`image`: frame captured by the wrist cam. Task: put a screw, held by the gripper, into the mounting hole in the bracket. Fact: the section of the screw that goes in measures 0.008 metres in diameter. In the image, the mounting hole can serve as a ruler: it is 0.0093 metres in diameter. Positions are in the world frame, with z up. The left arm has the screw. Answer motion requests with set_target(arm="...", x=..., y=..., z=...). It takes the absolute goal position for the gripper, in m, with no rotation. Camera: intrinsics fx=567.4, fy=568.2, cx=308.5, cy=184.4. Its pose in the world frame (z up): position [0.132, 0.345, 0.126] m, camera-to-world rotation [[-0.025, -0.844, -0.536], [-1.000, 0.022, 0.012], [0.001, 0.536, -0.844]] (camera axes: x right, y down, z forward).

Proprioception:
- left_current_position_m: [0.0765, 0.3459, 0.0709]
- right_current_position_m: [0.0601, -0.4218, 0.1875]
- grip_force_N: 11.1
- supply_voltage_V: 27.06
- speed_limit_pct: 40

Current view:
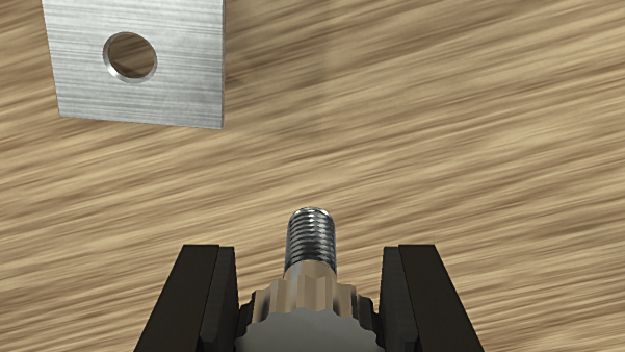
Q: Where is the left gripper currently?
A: [0.0765, 0.3459, 0.0709]
